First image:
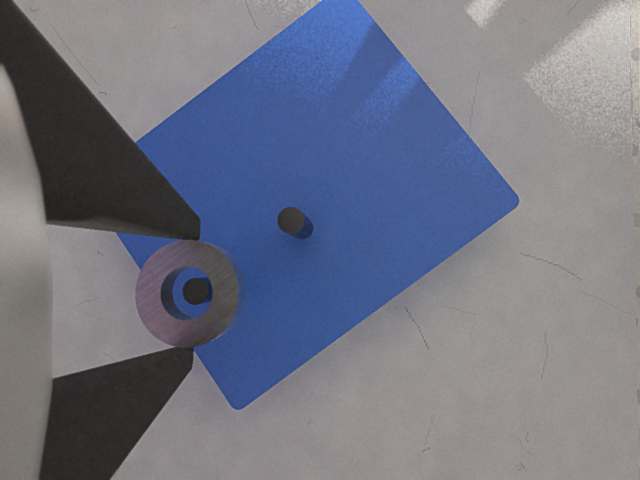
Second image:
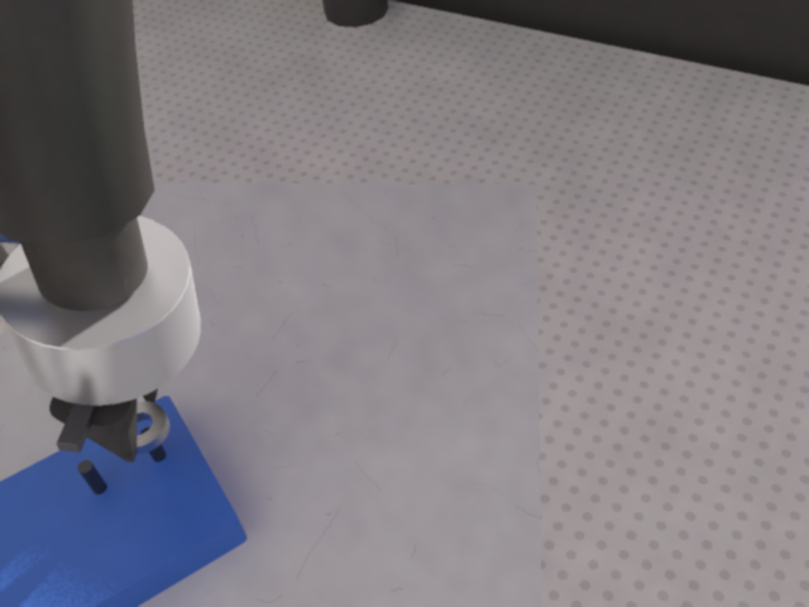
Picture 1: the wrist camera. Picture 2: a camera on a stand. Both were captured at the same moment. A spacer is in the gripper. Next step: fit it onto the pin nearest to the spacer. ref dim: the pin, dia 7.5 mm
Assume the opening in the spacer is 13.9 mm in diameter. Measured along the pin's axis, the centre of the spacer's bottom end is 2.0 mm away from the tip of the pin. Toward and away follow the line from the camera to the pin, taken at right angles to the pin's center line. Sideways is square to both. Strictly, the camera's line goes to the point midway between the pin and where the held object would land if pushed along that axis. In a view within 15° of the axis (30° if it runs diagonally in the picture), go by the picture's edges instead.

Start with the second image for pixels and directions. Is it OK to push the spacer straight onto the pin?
Yes. It's lined up and straight, so push it straight on.
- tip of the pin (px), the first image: (195,291)
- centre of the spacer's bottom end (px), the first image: (197,291)
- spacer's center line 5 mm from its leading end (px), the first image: (189,292)
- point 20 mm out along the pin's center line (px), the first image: (159,296)
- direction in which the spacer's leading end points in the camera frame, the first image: [0.09, 0.08, 0.99]
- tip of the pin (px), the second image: (146,433)
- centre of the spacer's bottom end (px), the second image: (143,431)
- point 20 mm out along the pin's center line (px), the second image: (134,411)
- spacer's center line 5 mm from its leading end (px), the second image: (140,425)
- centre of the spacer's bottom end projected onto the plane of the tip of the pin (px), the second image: (144,433)
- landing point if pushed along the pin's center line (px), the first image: (199,291)
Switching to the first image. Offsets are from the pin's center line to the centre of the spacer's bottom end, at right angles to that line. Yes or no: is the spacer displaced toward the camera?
Yes
